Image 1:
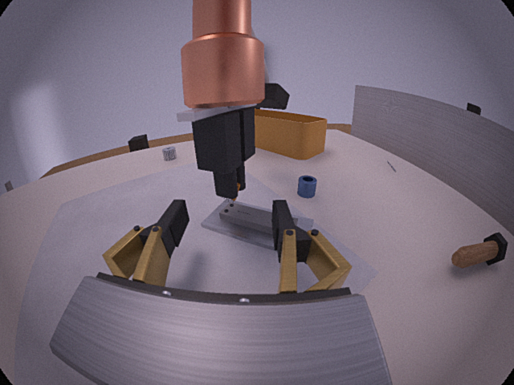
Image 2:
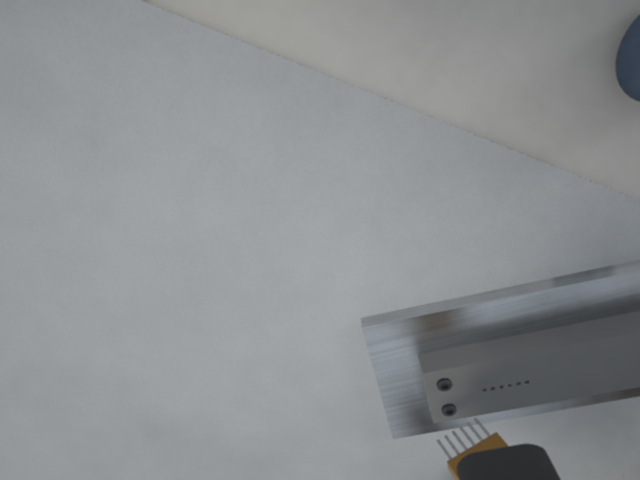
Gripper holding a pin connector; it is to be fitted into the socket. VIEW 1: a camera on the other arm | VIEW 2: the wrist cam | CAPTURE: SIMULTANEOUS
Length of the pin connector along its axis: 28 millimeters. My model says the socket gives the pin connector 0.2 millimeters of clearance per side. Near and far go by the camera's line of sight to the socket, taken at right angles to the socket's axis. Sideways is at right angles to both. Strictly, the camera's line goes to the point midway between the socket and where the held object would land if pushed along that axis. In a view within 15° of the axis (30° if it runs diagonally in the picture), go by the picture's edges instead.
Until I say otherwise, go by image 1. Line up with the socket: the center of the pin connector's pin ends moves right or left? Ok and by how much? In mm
16 mm right
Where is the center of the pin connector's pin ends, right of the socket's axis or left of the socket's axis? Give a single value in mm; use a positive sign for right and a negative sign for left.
-16
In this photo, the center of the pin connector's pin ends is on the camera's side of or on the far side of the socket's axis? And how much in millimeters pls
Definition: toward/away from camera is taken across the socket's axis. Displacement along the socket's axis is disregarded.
9 mm to the far side
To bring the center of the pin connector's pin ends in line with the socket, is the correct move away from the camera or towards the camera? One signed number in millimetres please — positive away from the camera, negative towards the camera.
-9
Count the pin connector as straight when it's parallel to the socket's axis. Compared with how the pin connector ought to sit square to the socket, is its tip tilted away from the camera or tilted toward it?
Away from the camera
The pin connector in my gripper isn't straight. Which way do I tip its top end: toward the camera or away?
Away from the camera.
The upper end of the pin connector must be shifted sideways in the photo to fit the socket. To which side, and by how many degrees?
Left, 13°
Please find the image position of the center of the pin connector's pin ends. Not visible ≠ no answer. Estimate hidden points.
[227, 200]
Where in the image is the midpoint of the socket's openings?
[244, 212]
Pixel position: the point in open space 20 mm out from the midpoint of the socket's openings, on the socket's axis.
[243, 195]
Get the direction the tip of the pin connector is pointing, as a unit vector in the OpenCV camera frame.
[-0.26, 0.67, 0.70]
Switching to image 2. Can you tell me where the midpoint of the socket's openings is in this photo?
[505, 386]
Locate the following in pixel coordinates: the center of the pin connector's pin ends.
[456, 429]
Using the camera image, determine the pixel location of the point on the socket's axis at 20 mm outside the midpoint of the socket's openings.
[535, 445]
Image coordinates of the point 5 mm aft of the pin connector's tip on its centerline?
[468, 444]
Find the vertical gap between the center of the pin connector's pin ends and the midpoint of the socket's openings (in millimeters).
11
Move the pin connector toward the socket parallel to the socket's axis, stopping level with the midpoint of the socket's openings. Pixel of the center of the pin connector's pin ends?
[447, 399]
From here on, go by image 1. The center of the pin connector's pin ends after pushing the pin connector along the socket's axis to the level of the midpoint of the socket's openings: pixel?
[228, 209]
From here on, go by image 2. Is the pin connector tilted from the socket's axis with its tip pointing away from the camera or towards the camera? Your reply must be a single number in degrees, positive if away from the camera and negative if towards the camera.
-11
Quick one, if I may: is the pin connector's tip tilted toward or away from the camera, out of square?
Toward
